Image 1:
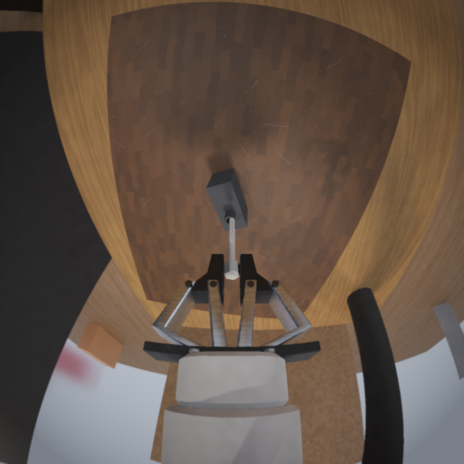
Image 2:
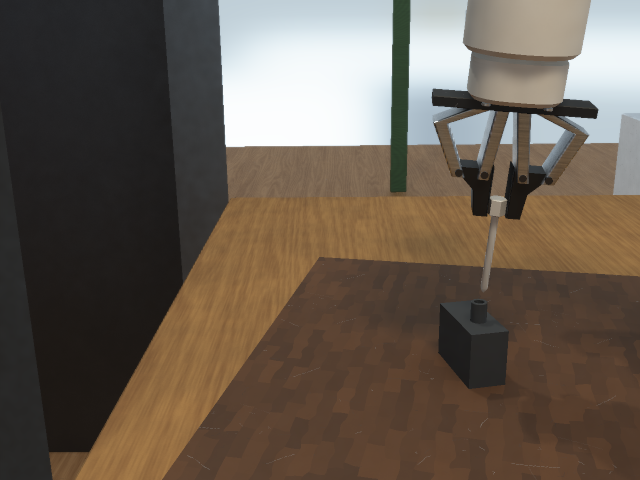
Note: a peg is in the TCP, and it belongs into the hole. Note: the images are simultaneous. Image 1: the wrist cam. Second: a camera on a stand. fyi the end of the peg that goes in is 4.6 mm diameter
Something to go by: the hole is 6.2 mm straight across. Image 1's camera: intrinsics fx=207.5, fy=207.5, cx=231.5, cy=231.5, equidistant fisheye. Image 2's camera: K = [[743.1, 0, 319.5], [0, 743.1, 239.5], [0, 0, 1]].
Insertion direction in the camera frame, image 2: [0.01, 0.95, 0.30]
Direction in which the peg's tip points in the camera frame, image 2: [-0.06, 0.92, 0.38]
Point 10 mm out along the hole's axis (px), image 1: [228, 227]
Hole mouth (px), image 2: [479, 301]
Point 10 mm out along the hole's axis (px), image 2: [480, 286]
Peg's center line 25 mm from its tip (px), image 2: [488, 256]
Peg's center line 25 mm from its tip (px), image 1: [232, 237]
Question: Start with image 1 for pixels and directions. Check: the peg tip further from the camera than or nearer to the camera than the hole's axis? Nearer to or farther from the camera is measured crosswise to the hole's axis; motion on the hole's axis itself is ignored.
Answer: Nearer
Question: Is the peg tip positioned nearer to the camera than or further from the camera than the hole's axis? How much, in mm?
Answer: Nearer, 6.8 mm
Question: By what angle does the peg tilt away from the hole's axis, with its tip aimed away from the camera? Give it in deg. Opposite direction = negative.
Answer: -4.3
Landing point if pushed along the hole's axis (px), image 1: [232, 215]
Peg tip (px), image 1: [232, 218]
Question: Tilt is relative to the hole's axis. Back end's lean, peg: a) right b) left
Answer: a
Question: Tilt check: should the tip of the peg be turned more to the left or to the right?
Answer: right
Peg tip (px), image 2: [483, 291]
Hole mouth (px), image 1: [229, 221]
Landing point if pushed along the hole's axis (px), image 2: [482, 297]
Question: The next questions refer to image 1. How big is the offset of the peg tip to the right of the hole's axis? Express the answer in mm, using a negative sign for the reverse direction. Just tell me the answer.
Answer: 2.0
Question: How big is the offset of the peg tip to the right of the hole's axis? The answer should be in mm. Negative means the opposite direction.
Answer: 2.0
